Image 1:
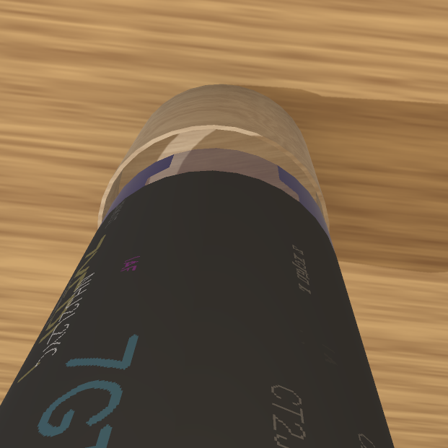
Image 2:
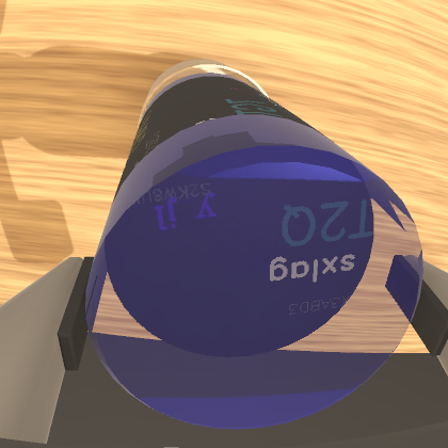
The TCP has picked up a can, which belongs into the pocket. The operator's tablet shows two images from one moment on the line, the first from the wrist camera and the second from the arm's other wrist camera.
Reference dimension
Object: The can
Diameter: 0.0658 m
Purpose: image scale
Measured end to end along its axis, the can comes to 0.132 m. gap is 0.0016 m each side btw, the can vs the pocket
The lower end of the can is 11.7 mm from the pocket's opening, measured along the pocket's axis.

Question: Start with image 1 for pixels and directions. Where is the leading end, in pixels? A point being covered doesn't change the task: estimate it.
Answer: (215, 254)
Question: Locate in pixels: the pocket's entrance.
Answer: (213, 237)
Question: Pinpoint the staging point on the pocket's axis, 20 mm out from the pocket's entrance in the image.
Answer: (209, 269)
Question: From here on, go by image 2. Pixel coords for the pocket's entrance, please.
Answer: (209, 135)
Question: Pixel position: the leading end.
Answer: (208, 141)
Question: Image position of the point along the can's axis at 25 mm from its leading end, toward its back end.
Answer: (213, 156)
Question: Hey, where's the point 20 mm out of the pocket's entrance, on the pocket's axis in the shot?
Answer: (212, 146)
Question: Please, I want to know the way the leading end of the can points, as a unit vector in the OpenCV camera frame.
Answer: [0.04, -0.46, 0.89]
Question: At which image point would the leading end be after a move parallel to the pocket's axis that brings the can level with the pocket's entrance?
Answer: (206, 136)
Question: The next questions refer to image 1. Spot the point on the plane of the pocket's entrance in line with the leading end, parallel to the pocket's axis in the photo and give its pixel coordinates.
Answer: (217, 236)
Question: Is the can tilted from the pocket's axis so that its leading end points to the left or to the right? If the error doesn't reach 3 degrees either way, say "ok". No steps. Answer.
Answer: ok
